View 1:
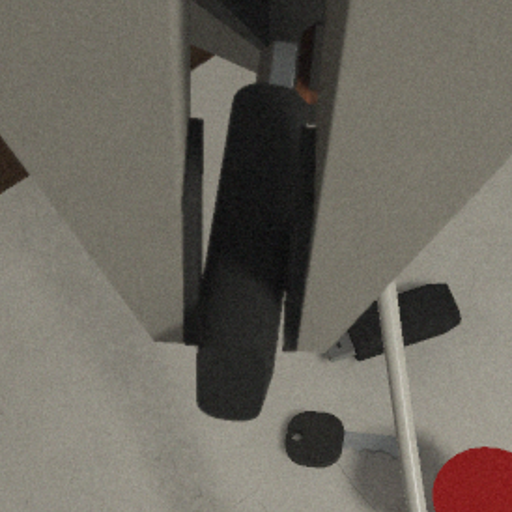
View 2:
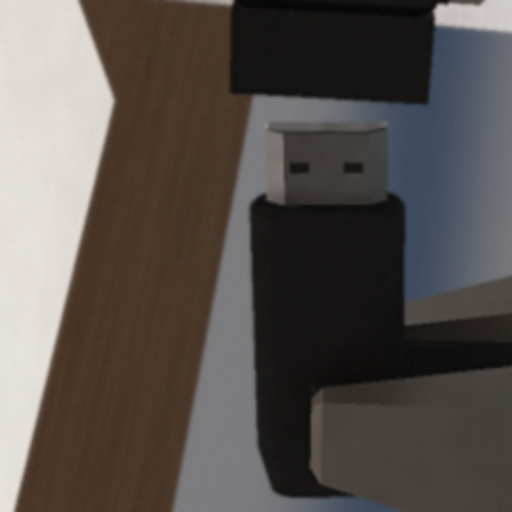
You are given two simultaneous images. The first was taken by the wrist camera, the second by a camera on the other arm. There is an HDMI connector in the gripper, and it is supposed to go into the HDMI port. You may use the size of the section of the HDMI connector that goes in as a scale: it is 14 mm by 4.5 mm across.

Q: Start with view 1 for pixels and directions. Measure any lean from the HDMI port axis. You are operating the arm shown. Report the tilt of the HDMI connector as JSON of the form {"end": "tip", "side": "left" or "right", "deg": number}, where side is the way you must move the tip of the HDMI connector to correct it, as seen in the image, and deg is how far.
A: {"end": "tip", "side": "left", "deg": 4}
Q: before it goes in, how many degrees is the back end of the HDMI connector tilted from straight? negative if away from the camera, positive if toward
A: +4°
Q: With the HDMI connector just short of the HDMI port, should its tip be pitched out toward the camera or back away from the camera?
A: Out toward the camera
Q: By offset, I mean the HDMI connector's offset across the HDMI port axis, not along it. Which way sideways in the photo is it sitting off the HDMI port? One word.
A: left
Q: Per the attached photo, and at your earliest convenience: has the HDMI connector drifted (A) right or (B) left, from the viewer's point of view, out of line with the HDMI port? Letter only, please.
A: B
